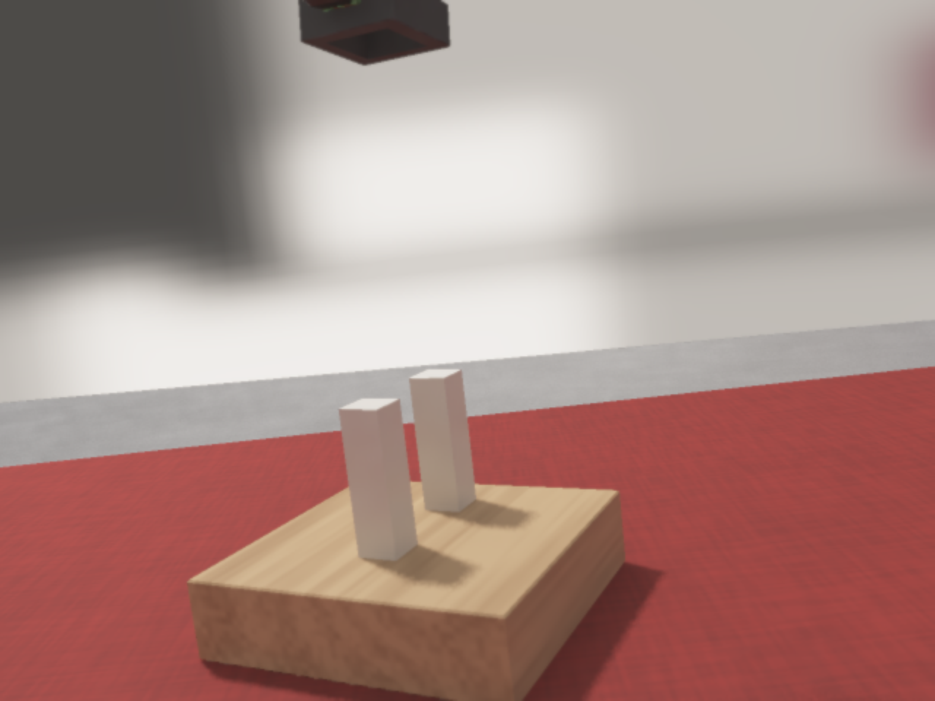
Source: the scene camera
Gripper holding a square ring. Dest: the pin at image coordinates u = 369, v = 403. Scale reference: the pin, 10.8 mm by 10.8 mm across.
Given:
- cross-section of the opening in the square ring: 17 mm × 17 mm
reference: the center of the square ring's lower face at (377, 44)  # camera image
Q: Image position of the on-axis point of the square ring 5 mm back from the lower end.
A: (376, 23)

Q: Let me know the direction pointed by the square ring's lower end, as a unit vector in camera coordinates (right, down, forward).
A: [0.05, 1.00, 0.03]

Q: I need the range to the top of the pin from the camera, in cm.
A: 22.6 cm

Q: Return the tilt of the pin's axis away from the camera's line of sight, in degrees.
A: 78 degrees

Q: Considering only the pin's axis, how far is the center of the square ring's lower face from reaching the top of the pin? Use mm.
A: 83.6 mm

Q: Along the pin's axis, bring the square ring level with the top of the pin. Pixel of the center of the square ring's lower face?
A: (419, 394)

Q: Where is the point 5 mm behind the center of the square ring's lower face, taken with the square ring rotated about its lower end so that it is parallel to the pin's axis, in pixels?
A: (374, 22)

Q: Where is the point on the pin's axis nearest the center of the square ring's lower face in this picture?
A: (323, 47)

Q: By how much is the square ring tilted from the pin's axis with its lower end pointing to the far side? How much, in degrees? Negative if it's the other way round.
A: -7

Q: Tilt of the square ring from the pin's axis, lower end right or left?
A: left

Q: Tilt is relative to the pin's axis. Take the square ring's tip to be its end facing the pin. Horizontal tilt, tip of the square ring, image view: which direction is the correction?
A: Right

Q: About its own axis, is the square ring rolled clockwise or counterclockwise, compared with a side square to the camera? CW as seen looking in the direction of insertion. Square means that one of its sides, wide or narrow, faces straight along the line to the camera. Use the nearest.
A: clockwise

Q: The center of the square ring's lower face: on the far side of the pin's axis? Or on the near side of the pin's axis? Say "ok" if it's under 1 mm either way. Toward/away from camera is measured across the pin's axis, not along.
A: far side

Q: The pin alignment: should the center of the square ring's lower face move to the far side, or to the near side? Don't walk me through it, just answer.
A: near side
